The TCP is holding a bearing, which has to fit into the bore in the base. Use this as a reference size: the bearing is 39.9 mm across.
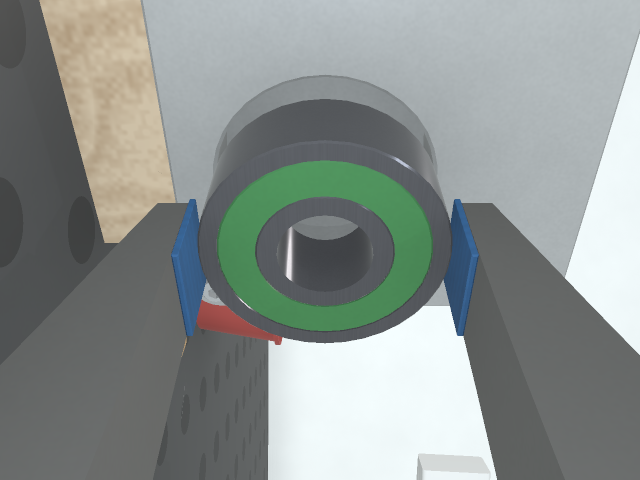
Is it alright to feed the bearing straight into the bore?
Yes. It's lined up and straight, so guide it straight in.
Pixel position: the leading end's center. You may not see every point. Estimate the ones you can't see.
(324, 205)
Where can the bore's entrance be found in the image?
(325, 182)
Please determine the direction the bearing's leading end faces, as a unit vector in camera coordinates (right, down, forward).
[0.00, -0.59, 0.81]
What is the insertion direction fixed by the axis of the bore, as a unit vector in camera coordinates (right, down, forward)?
[0.00, -0.59, 0.81]
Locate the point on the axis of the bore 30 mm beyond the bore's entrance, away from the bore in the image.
(324, 289)
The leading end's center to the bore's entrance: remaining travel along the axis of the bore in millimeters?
7.6 mm
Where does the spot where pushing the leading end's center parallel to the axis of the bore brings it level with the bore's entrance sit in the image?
(325, 182)
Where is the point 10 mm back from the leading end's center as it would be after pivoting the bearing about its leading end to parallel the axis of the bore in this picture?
(324, 239)
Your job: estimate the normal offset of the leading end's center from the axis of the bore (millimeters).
0.1
